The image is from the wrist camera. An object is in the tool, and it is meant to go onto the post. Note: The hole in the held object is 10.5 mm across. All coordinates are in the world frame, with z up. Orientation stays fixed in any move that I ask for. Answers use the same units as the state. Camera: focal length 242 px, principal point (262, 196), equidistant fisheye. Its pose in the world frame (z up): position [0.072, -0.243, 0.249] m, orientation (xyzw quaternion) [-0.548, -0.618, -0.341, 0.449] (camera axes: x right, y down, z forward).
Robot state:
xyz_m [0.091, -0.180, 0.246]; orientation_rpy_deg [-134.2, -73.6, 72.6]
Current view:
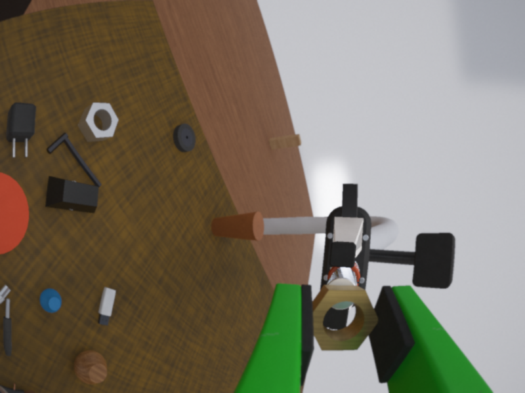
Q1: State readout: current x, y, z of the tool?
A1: [0.091, -0.180, 0.246]
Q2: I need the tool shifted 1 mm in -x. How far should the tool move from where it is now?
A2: [-0.001, 0.000, 0.000]
